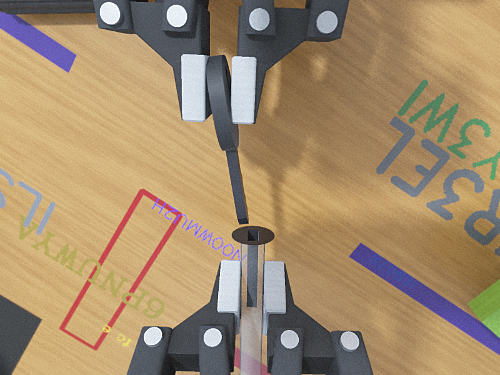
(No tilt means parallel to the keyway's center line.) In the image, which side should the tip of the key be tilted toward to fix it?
Left
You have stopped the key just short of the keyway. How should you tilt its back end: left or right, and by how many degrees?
Right, 9°
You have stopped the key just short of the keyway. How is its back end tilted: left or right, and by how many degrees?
Left, 9°
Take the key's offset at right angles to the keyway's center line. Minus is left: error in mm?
-2.7 mm
